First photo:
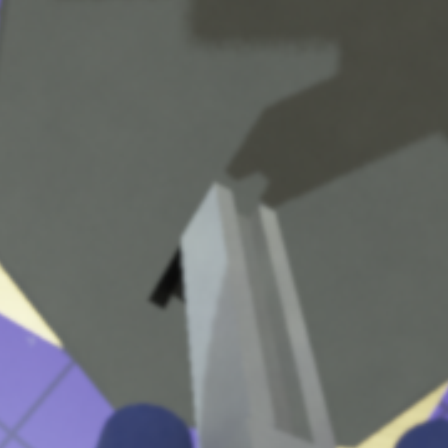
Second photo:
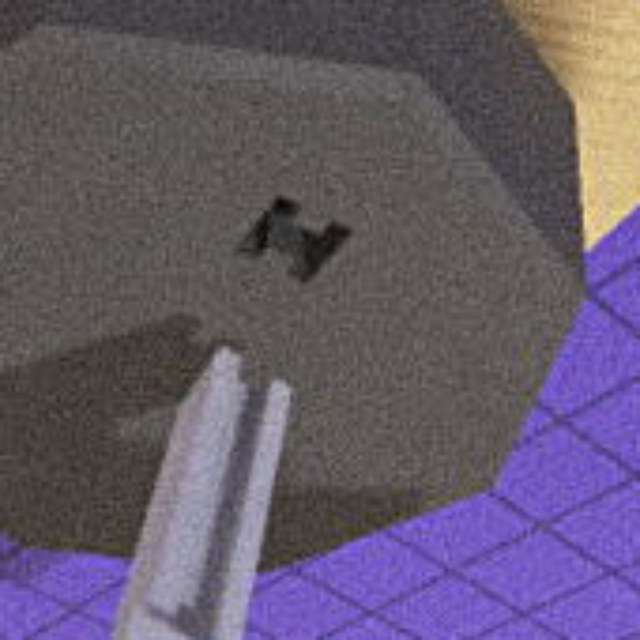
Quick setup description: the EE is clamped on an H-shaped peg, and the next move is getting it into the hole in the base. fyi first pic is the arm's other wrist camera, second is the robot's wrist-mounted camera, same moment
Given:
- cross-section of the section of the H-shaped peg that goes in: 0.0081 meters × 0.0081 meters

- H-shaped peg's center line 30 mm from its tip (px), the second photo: [192, 568]
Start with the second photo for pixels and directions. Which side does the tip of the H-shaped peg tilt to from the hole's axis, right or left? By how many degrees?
right, 5°
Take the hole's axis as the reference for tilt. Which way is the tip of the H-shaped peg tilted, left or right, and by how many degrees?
Right, 5 degrees
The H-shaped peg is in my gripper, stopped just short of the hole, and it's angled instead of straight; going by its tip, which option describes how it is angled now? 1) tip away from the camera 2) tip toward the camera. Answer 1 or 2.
1
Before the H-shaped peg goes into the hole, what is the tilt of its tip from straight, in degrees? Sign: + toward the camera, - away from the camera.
-21°
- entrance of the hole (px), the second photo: [293, 241]
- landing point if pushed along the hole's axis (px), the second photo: [241, 309]
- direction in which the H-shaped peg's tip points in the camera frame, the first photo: [-0.09, -0.56, 0.82]
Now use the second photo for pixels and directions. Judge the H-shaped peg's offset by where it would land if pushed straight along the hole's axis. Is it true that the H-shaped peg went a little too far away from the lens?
Yes
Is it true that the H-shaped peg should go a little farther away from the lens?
No
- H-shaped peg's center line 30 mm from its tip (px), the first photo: [252, 370]
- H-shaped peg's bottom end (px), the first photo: [227, 223]
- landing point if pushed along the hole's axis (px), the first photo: [228, 215]
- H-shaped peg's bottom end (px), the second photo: [235, 395]
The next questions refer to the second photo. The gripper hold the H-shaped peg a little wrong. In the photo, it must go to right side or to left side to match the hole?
Right side
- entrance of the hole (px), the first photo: [191, 289]
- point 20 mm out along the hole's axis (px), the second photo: [285, 405]
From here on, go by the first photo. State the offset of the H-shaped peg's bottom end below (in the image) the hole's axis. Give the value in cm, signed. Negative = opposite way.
-0.96
